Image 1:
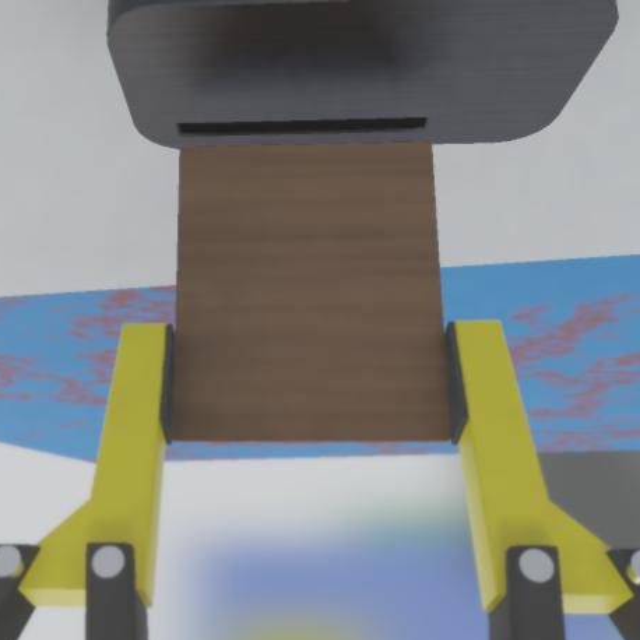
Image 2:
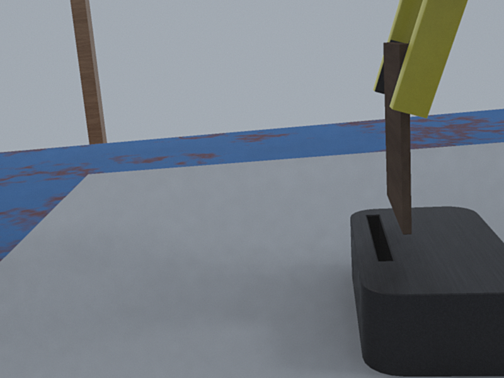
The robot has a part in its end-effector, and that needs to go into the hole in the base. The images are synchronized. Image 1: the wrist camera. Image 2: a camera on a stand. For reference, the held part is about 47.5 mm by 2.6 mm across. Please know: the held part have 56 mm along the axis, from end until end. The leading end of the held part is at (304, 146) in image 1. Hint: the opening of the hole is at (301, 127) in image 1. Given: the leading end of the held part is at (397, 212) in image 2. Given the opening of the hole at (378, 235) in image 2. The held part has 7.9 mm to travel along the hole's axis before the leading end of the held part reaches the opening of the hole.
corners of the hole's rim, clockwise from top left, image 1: (177, 124), (428, 118), (423, 130), (180, 135)
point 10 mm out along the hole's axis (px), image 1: (302, 172)
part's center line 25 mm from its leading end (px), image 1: (306, 271)
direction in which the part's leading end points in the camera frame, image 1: [0.01, -0.97, 0.25]
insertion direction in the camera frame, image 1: [0.01, -0.97, 0.26]
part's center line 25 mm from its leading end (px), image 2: (396, 139)
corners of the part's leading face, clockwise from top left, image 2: (386, 195), (394, 195), (411, 234), (402, 234)
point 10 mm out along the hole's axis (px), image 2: (378, 207)
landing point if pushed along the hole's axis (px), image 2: (398, 234)
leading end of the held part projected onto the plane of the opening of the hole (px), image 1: (303, 109)

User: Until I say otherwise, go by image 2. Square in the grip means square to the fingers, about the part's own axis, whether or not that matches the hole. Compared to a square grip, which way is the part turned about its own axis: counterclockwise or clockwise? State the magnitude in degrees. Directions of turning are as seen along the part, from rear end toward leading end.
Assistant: 0.2 degrees clockwise

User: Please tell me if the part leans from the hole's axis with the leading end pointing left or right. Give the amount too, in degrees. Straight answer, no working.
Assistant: 0.5 degrees right
